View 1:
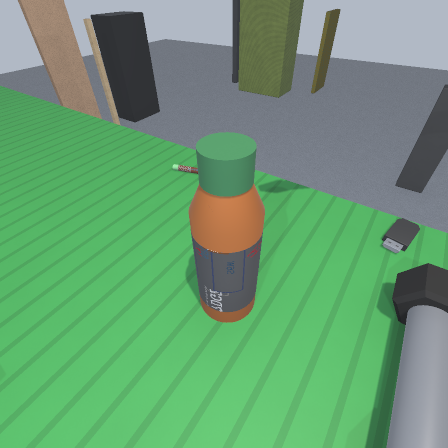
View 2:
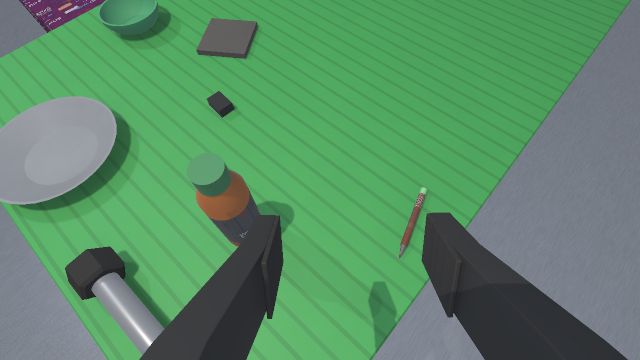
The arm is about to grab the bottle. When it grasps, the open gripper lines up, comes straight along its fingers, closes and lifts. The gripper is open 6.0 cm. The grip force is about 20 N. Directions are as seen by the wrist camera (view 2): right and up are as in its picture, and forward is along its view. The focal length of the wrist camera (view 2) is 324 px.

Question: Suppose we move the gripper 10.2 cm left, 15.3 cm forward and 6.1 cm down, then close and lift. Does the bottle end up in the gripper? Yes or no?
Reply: No

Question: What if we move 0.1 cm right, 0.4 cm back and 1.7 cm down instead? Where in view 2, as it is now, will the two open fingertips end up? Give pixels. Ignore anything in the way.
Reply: (284, 282) and (430, 280)

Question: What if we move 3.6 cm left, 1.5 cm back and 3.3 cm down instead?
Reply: (181, 331) and (339, 331)

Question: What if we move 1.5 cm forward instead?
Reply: (285, 233) and (413, 231)

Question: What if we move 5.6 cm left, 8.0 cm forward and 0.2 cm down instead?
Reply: (211, 221) and (301, 219)

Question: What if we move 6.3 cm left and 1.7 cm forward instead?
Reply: (154, 232) and (278, 231)

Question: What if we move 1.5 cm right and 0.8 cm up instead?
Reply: (316, 221) and (458, 219)

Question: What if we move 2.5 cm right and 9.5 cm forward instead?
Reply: (331, 215) and (415, 213)
